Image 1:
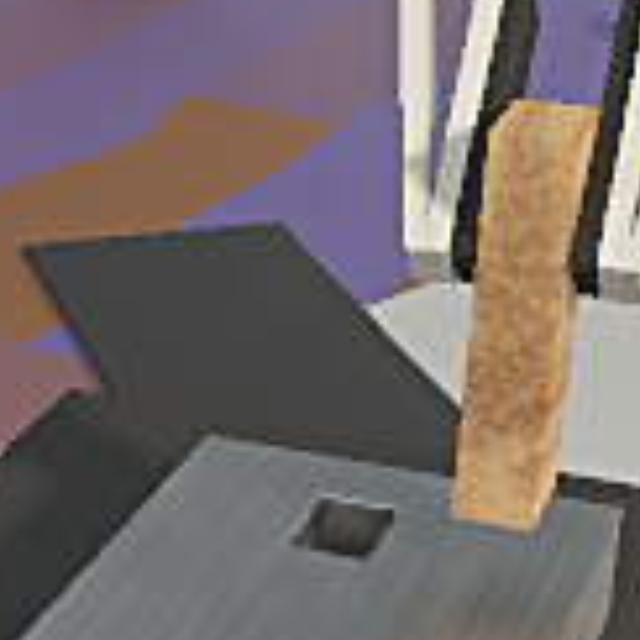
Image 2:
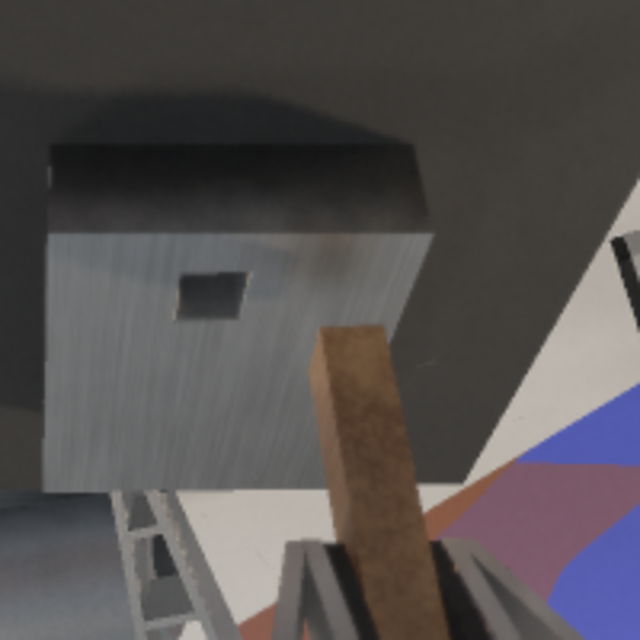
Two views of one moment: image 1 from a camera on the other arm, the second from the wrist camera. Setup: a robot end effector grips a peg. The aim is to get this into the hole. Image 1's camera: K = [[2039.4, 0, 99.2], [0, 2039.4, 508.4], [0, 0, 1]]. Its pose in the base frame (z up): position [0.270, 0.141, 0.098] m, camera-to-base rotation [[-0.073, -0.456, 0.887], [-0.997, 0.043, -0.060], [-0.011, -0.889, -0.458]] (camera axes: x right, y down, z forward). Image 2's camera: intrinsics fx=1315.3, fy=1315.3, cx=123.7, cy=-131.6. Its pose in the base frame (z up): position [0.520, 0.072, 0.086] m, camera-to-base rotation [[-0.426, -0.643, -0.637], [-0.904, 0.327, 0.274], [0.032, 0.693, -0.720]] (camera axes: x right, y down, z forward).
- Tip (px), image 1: (504, 498)
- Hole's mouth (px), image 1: (344, 526)
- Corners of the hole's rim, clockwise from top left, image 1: (323, 495), (399, 509), (365, 559), (287, 543)
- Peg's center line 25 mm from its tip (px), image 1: (540, 176)
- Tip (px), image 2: (345, 348)
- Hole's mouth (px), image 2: (211, 297)
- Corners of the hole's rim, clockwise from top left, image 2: (182, 273), (249, 273), (238, 319), (175, 320)
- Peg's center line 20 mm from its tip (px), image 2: (387, 576)
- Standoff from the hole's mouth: 5 mm
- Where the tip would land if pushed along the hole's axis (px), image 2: (337, 298)
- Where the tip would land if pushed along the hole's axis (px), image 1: (499, 557)

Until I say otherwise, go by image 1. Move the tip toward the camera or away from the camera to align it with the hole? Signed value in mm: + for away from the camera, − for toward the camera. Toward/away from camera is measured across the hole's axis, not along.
3
